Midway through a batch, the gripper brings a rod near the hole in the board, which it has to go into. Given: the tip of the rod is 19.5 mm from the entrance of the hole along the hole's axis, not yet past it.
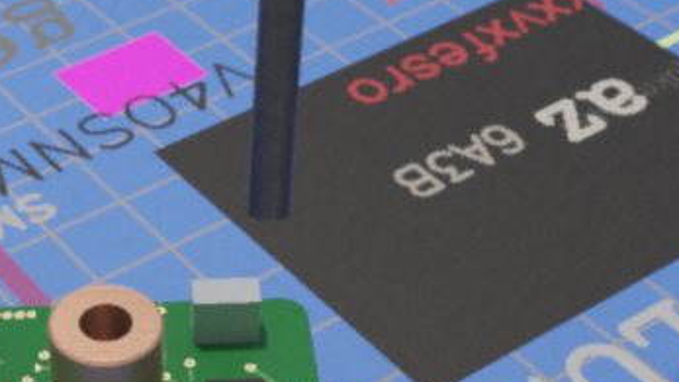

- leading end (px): (268, 210)
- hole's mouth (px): (105, 322)
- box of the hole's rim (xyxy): [78, 303, 132, 341]
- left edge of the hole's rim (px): (78, 322)
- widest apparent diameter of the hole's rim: 54 px
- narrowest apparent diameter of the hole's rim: 38 px
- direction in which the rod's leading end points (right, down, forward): [0.00, 0.86, 0.51]
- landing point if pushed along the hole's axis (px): (261, 329)
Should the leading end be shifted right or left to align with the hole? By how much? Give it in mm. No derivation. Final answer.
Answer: left, 19 mm
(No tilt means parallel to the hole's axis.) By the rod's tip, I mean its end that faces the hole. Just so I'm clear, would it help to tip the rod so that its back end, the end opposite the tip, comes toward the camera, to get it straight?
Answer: Yes
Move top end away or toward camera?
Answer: toward
